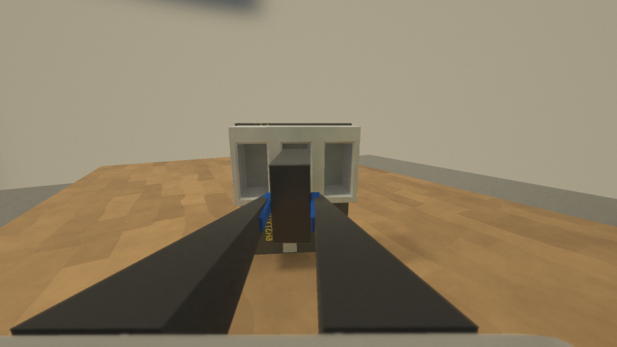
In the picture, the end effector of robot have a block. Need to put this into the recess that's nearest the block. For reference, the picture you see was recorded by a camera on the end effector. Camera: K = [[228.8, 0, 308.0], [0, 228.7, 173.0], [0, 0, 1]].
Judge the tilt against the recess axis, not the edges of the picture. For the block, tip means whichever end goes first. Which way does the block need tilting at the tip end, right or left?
Left
